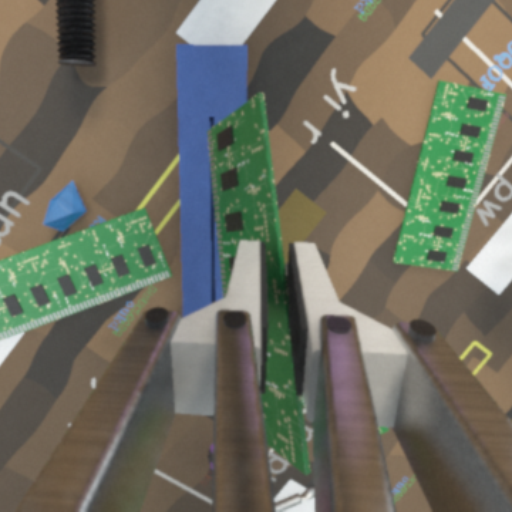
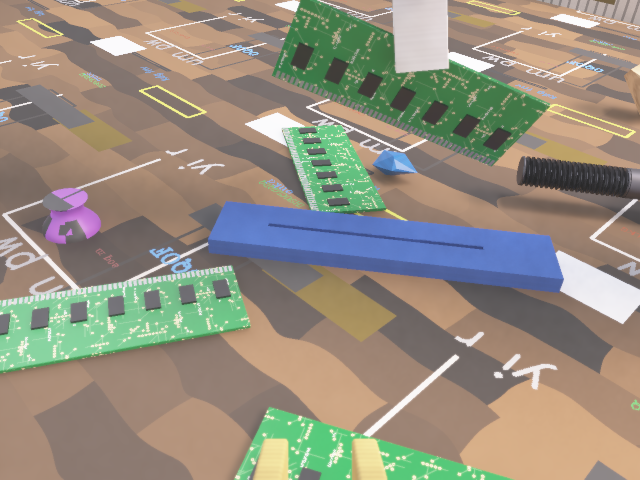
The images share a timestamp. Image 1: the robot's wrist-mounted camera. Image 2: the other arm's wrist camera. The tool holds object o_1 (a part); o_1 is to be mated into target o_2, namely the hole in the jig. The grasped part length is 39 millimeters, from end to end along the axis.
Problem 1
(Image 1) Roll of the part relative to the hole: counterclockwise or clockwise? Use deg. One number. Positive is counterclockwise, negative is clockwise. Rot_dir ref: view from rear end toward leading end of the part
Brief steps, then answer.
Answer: Across its leading end, its midline runs from (209, 137) to (235, 409)
Matched to the hole, that would run from (209, 137) to (235, 409)
So it's rolled about 0°
So: 0
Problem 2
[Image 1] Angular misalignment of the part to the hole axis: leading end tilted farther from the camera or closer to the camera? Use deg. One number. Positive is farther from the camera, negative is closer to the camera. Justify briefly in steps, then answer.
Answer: Leading end at (221, 266)
30 mm back along its center line: (265, 267)
If it were straight, that would be at (232, 308)
The difference has a component of 24.5 px closer to the camera
At about 3.27 px/mm, that's 24.5 / 3.27 = 7.5 mm
Its rear end leans asin(7.5 / 30) = 14° that way, so its leading end points farther from the camera
So: +14
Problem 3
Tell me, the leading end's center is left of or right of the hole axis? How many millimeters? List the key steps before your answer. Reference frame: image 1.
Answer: Leading end at (221, 266), hole at (212, 218)
Gap along the axis ≈ 56.6 mm
Pushed straight in, it lands at (210, 220)
Its miss has a component of 2.6 px left
Scale that way ≈ 2.02 px/mm
Offset = 2.6 / 2.02 = 1.3 mm
So: 1.3 mm left
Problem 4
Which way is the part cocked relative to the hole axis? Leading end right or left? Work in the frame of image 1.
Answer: left
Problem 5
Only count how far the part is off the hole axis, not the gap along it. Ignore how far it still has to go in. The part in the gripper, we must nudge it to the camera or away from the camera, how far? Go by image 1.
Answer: To the camera, 0.9 mm.
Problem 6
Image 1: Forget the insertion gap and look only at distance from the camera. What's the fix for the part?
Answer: Move it toward the camera.
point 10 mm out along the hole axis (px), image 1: (214, 224)
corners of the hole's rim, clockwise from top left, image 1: (209, 120), (214, 120), (216, 308), (211, 308)
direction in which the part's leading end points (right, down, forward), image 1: [-0.43, 0.20, 0.88]
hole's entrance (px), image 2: (374, 235)
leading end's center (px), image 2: (385, 121)
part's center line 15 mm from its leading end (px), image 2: (401, 97)
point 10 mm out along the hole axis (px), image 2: (376, 218)
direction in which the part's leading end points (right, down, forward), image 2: [-0.33, 0.48, 0.81]
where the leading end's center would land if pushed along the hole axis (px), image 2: (372, 234)
